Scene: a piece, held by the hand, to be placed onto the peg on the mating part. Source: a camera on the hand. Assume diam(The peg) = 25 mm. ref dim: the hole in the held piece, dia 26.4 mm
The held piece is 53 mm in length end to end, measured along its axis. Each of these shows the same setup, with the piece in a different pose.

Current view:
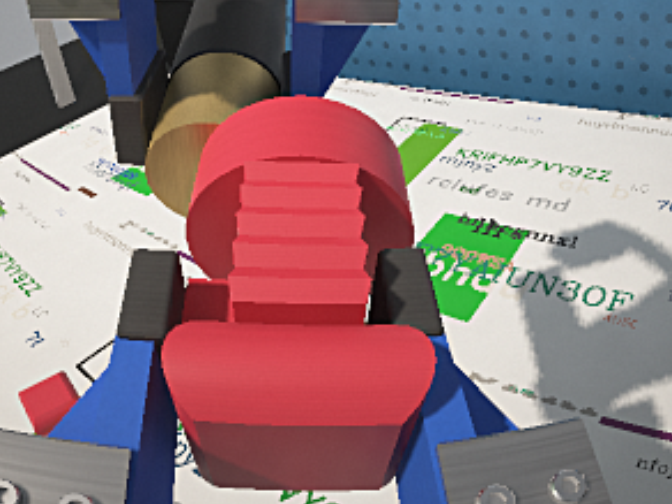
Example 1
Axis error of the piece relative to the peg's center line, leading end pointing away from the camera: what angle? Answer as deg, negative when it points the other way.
0
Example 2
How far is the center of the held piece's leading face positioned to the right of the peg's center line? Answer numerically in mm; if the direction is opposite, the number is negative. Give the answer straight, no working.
16.2
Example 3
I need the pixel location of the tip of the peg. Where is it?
(211, 177)
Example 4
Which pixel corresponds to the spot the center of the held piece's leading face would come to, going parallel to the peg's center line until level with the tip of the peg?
(300, 177)

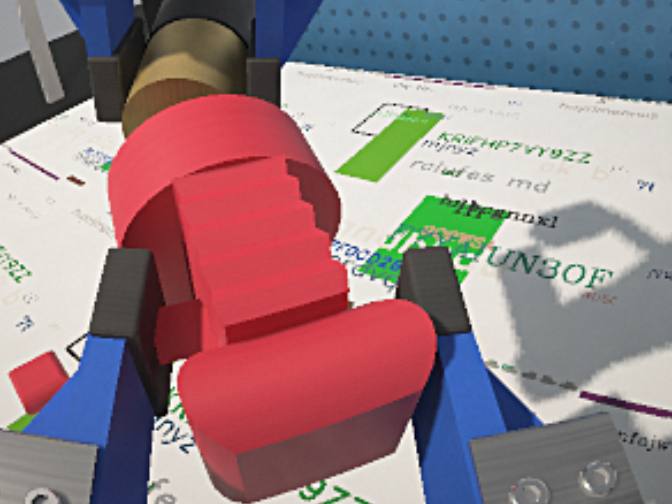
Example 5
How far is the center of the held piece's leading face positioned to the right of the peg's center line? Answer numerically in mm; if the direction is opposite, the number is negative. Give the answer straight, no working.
6.3
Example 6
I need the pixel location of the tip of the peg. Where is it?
(183, 131)
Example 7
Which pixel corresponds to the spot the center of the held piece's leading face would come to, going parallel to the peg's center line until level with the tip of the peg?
(216, 133)

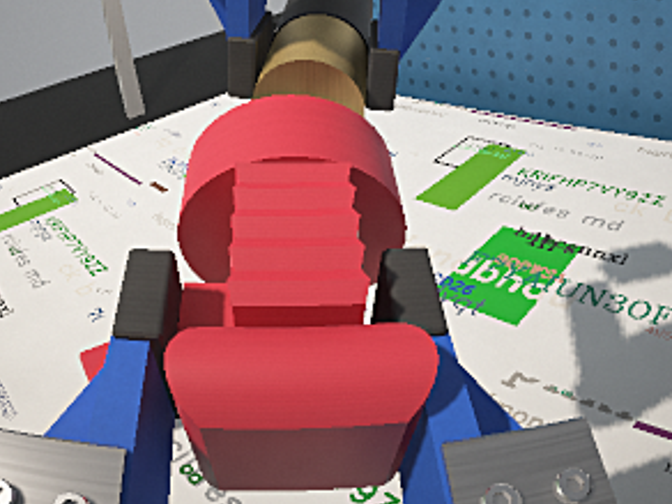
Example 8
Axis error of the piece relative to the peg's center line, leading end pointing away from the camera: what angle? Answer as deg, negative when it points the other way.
-2
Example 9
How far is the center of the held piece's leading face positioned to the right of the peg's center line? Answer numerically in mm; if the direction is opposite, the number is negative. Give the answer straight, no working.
-0.5
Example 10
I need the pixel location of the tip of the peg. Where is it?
(307, 110)
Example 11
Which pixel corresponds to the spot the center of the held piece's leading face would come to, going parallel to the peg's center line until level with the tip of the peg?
(307, 101)

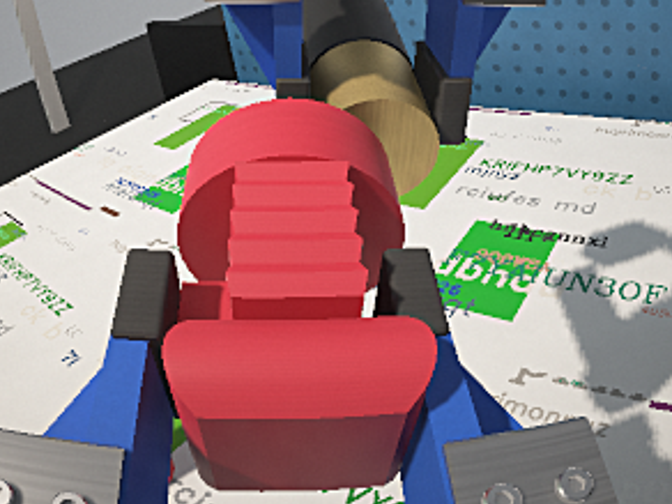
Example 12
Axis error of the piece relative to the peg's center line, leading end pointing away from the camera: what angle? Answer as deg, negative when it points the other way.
0
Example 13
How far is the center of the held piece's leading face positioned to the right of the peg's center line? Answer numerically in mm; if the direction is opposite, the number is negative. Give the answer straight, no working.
-16.7
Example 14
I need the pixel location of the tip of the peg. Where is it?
(375, 154)
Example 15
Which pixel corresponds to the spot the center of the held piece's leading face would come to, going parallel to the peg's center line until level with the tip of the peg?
(288, 161)

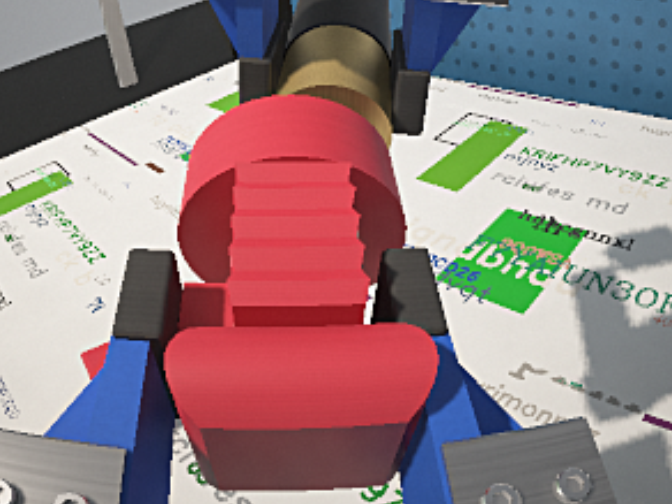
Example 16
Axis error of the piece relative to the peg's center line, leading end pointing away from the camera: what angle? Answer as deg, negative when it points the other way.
1
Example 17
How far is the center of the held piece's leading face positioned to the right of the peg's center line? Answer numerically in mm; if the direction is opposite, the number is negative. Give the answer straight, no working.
-6.2
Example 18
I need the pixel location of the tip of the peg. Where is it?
(329, 137)
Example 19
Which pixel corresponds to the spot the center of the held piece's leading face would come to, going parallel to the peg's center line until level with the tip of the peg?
(298, 131)

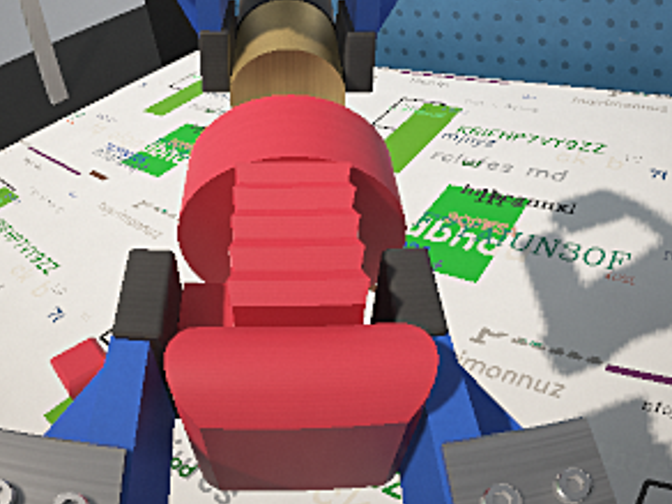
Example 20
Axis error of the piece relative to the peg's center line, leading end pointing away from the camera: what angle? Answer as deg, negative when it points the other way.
0
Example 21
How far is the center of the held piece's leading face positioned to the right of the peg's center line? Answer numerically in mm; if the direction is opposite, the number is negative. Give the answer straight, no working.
0.0
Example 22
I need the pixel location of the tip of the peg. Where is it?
(287, 99)
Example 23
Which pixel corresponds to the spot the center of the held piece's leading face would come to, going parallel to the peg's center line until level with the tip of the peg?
(287, 99)

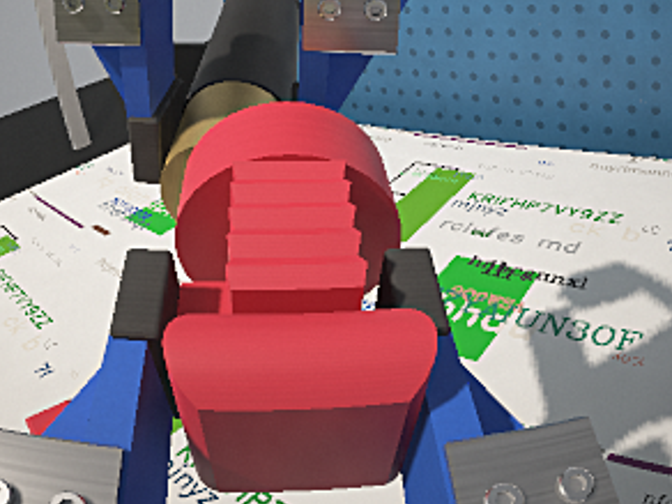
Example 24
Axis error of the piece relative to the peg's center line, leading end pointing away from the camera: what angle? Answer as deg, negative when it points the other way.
1
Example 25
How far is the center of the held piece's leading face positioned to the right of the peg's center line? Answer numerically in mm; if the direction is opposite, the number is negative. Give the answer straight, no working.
11.6
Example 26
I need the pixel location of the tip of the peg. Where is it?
(222, 196)
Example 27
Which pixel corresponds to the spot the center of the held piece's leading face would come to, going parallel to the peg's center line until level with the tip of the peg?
(286, 176)

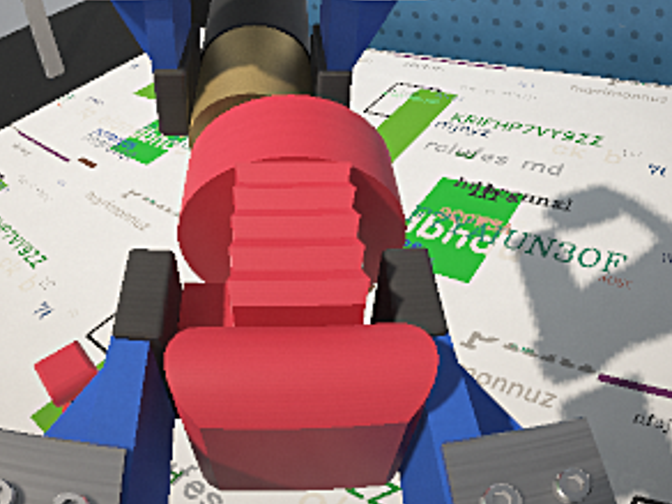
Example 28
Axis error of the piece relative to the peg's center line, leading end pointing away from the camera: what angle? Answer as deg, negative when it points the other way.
3
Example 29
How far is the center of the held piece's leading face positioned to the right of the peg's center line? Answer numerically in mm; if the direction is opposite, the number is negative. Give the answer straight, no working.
7.0
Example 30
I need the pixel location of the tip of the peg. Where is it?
(252, 145)
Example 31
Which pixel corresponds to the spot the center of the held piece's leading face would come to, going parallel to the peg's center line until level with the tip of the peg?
(288, 142)
